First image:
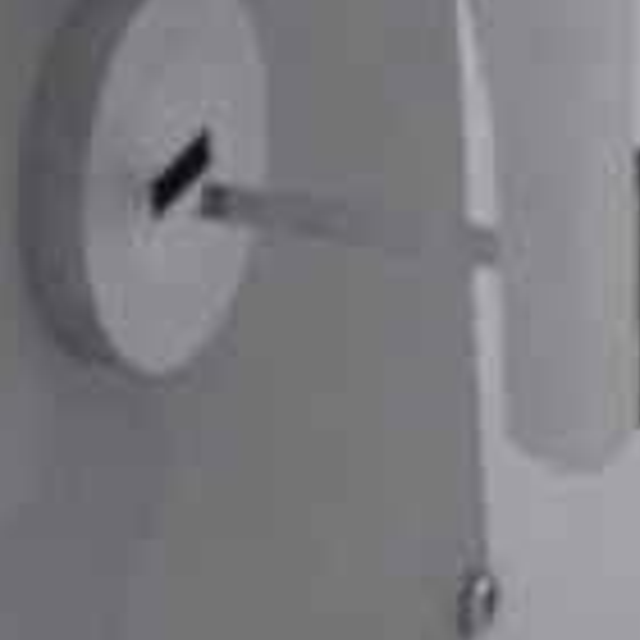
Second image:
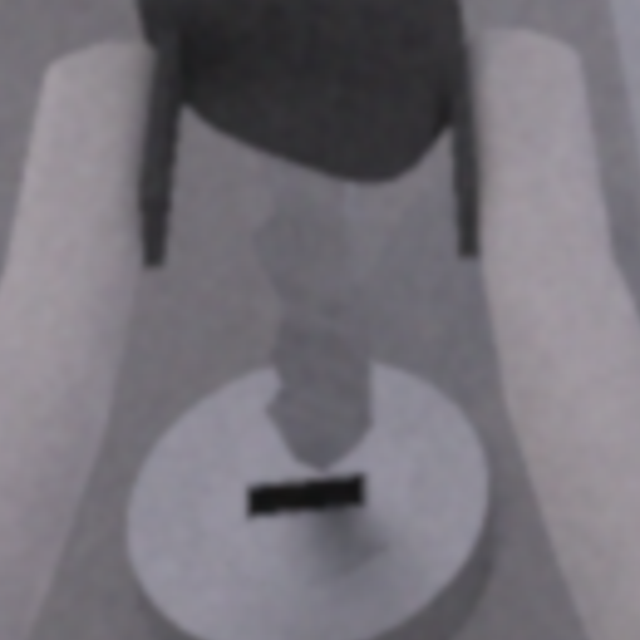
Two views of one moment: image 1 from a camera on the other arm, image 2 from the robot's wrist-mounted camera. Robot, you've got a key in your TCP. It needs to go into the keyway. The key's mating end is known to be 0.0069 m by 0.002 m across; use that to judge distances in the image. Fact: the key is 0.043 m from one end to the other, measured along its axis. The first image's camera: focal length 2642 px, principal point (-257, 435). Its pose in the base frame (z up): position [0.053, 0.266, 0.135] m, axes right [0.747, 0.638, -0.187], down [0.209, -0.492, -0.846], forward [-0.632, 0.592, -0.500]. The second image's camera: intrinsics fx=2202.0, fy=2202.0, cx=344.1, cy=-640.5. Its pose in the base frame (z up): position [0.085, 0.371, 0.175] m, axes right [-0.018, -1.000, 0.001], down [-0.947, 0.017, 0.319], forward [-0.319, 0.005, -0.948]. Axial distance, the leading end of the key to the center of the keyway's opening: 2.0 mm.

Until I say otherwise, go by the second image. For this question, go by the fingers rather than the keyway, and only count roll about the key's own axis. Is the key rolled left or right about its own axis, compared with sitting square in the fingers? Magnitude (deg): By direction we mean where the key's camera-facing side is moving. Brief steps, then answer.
Across its leading end, its midline runs from (303, 448) to (332, 461)
Square in the fingers, that would run from (300, 455) to (334, 454)
So it's rolled about 31° left
Answer: 31° left

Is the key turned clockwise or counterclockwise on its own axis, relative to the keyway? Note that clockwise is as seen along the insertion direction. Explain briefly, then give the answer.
Across its leading end, its midline runs from (303, 448) to (332, 461)
Matched to the keyway, that would run from (300, 455) to (334, 454)
So it's rolled about 31° clockwise
Answer: Clockwise

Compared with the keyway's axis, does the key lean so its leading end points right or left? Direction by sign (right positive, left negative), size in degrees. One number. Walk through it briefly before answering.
Leading end at (317, 455)
30 mm back along its center line: (294, 37)
If it were straight, that would be at (245, 42)
The difference has a component of 49.7 px right
At about 17.69 px/mm, that's 49.7 / 17.69 = 2.8 mm
Its back end leans asin(2.8 / 30) = 5° that way, so its leading end points left
Answer: -5

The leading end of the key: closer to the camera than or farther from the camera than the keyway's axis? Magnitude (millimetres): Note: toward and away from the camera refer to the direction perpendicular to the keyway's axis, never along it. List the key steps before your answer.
The second image: leading end at (317, 455), keyway at (307, 496)
The first image: leading end at (209, 200), keyway at (180, 173)
Let g be the gap along the axis, d the offset away from the second image's camera, and s the offset to the right in the second image
s ≈ 1.1 mm
In the second image it looks 2.0 mm out along the axis: 0.7 g + 0.71 d = 2.0
In the first image it looks 1.3 mm across the axis (down is positive): 0.79 d + 0.61 s = 1.3
Solving: g = 2.0 mm, d = 0.8 mm
Answer: 0.8 mm farther
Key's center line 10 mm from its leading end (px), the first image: (376, 228)
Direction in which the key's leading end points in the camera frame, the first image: [-0.76, -0.20, 0.62]
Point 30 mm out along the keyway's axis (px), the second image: (233, 85)
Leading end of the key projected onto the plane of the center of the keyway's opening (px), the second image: (322, 481)
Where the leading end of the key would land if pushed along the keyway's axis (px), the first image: (175, 197)

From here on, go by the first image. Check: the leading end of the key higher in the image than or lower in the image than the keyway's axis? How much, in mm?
1.3 mm lower

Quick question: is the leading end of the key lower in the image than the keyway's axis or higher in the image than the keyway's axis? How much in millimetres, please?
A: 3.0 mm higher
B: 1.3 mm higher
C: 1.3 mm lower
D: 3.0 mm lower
C

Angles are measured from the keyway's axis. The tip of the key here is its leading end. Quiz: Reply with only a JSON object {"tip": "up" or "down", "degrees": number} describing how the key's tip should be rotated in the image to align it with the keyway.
{"tip": "down", "degrees": 3}

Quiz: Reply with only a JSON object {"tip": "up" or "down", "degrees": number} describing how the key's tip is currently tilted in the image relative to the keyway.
{"tip": "up", "degrees": 3}
